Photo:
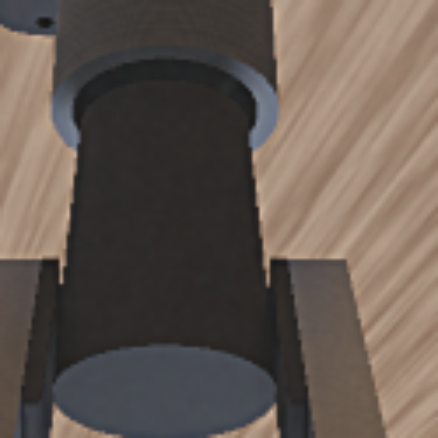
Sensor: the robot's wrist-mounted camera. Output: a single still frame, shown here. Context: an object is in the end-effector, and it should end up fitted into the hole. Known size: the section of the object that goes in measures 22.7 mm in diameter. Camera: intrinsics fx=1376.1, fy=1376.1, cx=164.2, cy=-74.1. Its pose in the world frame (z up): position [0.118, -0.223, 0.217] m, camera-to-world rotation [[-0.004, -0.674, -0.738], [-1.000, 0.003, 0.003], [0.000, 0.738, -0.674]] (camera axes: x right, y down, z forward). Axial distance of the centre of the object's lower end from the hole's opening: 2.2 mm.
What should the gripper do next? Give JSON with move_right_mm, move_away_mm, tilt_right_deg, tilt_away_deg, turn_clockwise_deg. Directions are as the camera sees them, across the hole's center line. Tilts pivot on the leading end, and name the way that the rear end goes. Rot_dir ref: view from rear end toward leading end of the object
{"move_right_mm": 0.1, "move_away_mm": 0.0, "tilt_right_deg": 0, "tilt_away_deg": 0, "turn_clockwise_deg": 0}
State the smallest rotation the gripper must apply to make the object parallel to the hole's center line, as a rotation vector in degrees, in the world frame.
[0, 0, 0]
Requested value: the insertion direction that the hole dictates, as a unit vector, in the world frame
[0.00, 0.00, -1.00]
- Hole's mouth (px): x=164, y=114
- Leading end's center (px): x=164, y=129
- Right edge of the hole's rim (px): x=258, y=114
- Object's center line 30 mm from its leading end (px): x=164, y=361
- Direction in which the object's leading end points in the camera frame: [0.00, -0.74, 0.67]
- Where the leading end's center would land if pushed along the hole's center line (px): x=164, y=114
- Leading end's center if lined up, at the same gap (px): x=164, y=129
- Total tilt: 0°
